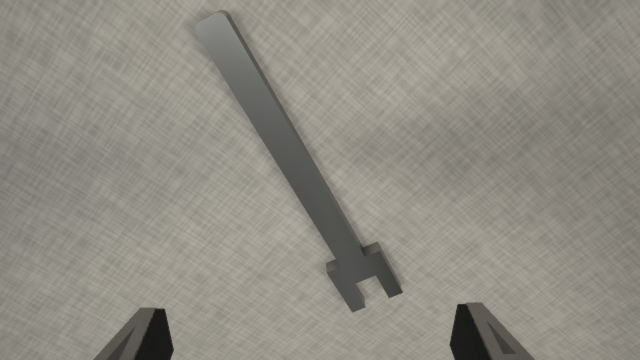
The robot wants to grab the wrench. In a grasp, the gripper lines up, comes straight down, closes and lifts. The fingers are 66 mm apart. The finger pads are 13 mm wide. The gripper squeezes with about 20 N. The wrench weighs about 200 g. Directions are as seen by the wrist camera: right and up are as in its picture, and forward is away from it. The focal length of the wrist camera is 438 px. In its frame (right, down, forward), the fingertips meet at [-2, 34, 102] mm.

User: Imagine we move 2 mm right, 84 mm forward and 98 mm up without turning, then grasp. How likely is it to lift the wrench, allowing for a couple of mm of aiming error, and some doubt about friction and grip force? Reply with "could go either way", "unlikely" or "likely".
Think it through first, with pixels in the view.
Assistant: Open fingertips: [241, 31] and [396, 30]
Their height above the table: 5 mm
Way in: a finger hits the wrench at [236, 34].
Answer: unlikely

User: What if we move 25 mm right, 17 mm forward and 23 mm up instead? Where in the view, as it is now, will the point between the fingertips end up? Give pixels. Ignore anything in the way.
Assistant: [406, 220]

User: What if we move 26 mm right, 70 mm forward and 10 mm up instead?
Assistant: [382, 242]

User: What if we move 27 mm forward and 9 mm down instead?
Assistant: [313, 327]

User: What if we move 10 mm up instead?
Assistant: [312, 283]

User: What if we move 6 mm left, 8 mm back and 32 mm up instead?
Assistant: [284, 190]

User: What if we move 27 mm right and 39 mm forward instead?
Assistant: [397, 286]

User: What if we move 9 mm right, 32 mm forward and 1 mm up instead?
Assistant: [344, 289]
